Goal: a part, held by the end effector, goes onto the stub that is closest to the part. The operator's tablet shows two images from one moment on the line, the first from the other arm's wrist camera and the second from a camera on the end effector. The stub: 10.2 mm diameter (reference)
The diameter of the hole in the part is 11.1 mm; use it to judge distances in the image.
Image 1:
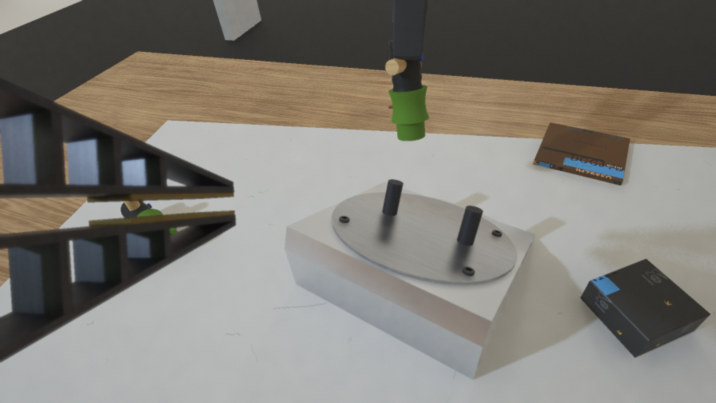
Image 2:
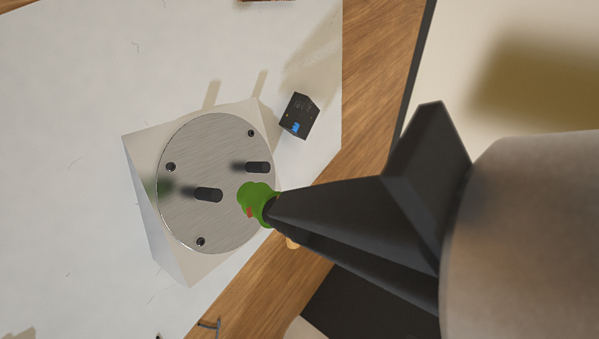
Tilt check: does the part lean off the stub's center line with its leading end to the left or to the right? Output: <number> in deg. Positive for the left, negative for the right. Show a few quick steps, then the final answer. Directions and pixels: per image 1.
Leading end at [411, 137]
30 mm back along its center line: [407, 87]
If it were straight, that would be at [421, 87]
The difference has a component of 13.8 px to the left
At about 1.7 px/mm, that's 13.8 / 1.7 = 8.1 mm
Its tail end leans asin(8.1 / 30) = 16° that way, so its leading end points to the right
So: -16

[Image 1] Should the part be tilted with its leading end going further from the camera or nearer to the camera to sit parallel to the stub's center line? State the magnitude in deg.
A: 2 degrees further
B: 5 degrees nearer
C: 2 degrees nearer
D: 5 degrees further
B
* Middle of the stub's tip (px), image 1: [395, 182]
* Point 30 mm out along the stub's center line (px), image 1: [404, 137]
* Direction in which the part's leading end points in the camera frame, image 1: [0.13, 0.90, 0.41]
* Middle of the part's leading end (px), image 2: [247, 193]
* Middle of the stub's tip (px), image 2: [217, 195]
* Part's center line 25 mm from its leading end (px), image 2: [270, 207]
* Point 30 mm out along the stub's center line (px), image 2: [244, 199]
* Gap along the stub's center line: 30.6 mm
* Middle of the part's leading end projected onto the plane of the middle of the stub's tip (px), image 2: [219, 190]
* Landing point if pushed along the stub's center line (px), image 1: [401, 183]
